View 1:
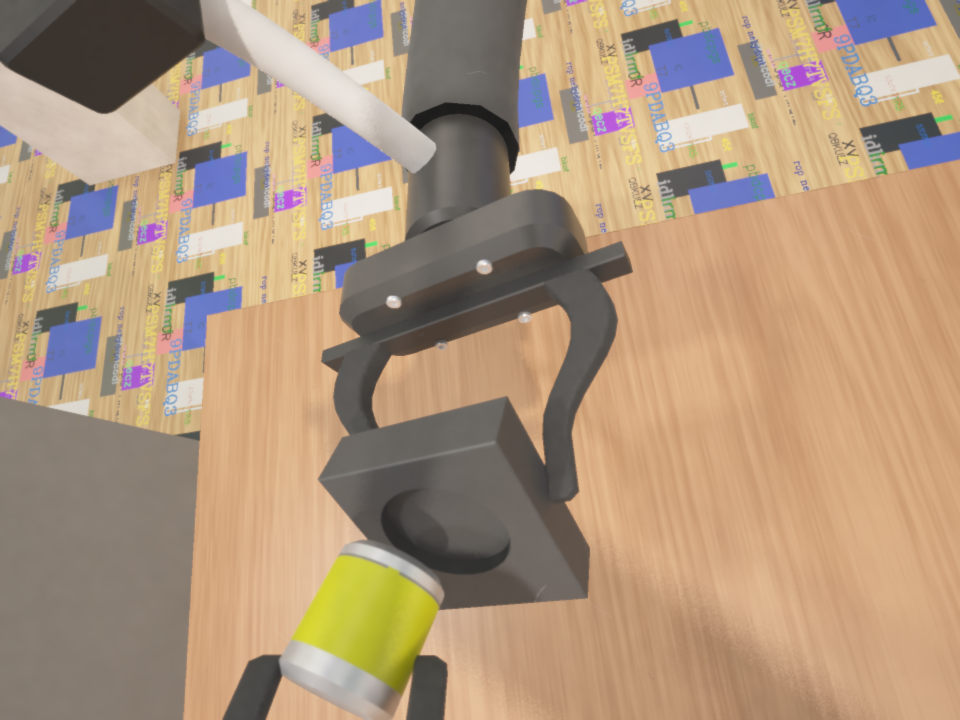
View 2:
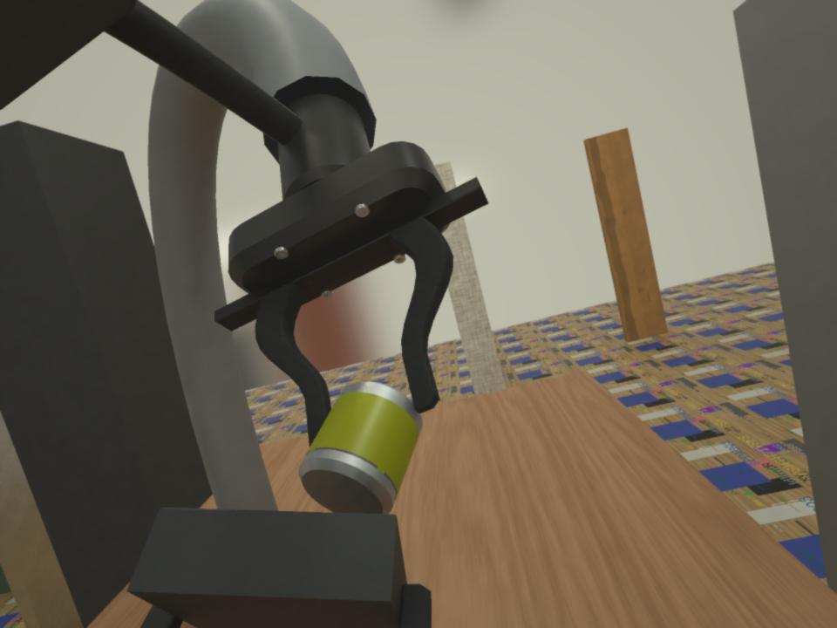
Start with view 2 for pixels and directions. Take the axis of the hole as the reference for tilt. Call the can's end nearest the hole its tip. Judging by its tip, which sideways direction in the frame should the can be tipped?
Right
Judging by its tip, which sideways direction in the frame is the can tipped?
Left
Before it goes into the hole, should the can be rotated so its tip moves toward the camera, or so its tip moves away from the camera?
It should be rotated so its tip moves away from the camera.
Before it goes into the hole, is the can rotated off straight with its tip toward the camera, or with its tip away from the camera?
It's rotated with its tip toward the camera.
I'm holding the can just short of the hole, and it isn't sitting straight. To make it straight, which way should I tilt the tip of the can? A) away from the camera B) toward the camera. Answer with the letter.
A
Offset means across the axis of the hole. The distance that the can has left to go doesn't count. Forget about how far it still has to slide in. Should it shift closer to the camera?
No
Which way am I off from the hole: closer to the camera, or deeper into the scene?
Closer to the camera.
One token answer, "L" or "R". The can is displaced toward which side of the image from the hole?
R
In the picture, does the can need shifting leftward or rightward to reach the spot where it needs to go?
It needs shifting leftward.
